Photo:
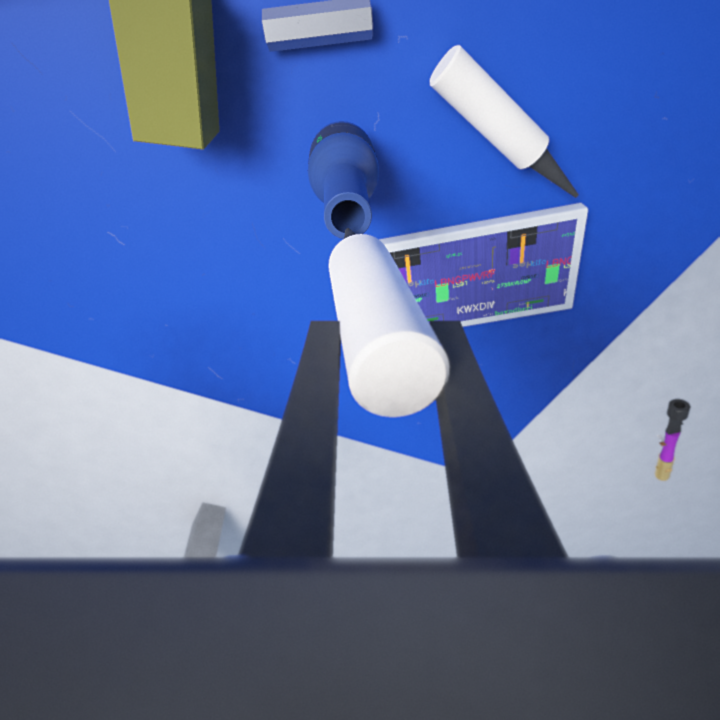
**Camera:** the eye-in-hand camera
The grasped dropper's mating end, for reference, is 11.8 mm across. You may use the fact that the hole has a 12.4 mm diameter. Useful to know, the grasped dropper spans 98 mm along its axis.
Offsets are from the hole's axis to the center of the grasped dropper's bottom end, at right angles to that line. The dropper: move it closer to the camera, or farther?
Closer
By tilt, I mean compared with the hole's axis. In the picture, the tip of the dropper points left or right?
left
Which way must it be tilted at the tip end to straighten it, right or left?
right
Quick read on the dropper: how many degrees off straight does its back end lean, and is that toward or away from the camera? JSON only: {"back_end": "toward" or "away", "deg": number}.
{"back_end": "toward", "deg": 7}
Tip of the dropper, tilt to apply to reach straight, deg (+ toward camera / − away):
7°
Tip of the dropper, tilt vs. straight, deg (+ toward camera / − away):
-7°
